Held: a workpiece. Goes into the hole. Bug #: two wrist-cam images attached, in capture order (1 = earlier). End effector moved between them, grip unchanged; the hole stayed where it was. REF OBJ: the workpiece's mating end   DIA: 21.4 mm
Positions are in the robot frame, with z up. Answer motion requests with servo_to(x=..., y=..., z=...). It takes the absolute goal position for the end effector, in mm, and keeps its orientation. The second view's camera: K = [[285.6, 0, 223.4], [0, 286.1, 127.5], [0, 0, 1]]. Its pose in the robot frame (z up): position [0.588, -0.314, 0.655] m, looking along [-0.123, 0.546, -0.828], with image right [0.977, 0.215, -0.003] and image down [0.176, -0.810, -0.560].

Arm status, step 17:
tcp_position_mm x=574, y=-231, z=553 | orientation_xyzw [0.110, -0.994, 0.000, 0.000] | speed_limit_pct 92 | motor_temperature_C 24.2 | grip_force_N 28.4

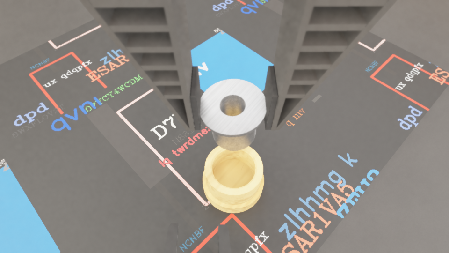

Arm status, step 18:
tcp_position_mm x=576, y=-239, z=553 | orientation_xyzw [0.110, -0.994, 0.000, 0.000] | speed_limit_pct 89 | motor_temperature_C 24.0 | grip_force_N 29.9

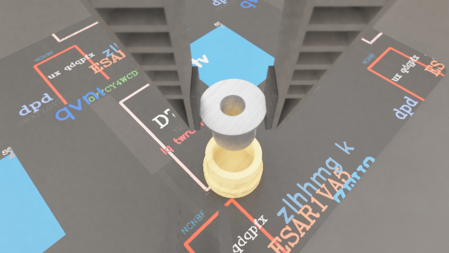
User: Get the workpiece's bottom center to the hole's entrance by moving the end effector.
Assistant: servo_to(x=577, y=-241, z=536)

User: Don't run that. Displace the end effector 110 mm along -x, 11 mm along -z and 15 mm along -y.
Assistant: servo_to(x=466, y=-254, z=542)

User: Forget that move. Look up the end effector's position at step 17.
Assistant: x=574, y=-231, z=553
